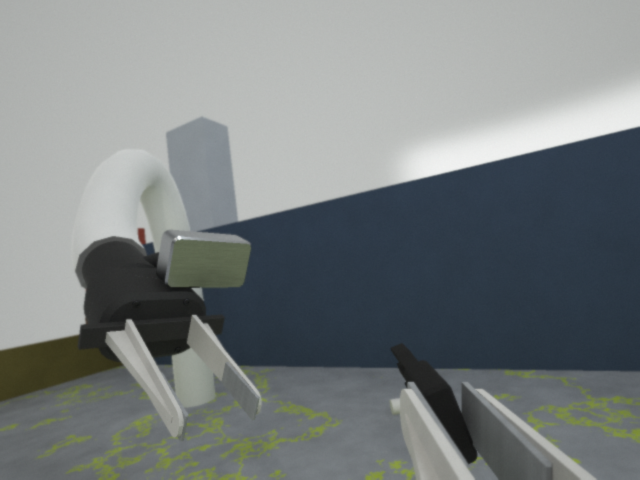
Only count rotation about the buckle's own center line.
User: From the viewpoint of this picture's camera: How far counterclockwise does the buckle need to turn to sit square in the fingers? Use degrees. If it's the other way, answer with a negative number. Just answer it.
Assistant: -22
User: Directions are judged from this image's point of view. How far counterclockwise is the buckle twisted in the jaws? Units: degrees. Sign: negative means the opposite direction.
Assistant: 22
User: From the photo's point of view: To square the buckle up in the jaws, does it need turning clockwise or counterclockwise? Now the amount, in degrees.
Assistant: 22 degrees clockwise
